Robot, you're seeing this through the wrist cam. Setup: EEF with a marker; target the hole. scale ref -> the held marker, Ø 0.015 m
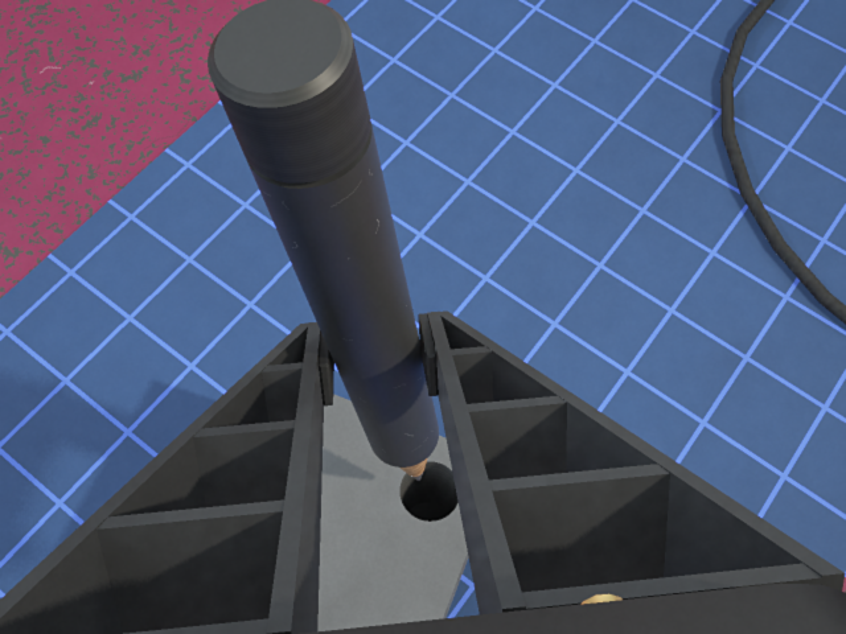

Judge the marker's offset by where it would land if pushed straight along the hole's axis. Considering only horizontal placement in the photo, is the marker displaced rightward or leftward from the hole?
It's displaced leftward.

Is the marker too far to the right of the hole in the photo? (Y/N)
N

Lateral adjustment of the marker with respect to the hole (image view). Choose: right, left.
Right

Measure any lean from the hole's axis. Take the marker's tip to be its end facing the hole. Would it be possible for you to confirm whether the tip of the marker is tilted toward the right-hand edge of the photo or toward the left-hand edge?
It is tilted toward the right-hand edge.

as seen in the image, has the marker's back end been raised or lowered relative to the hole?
it's been raised.

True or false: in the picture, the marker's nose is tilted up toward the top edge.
False
